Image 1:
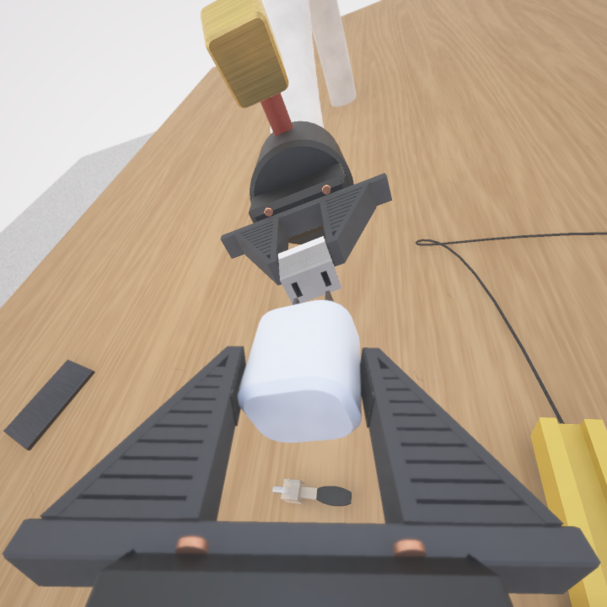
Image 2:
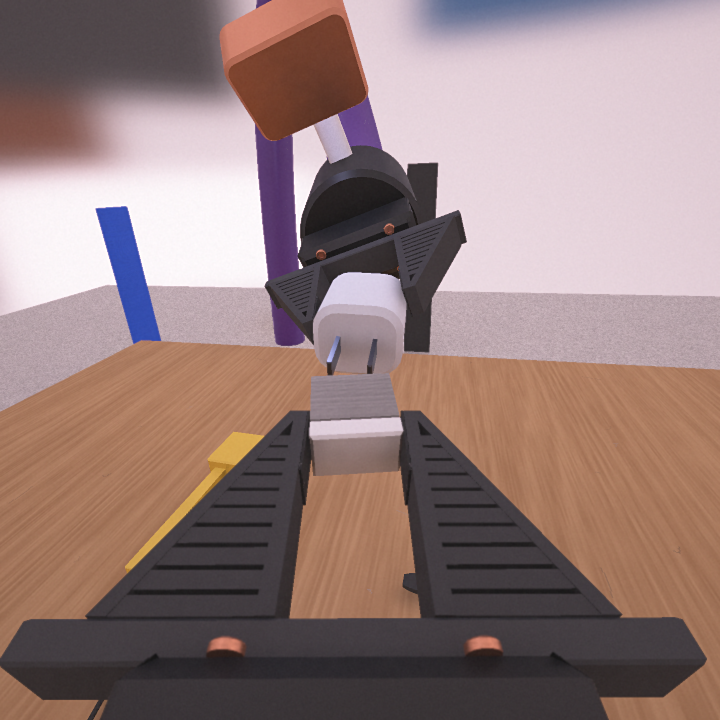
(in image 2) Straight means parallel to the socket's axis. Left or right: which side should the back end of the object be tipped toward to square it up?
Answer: Left
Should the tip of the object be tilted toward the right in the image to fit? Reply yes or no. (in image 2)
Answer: yes
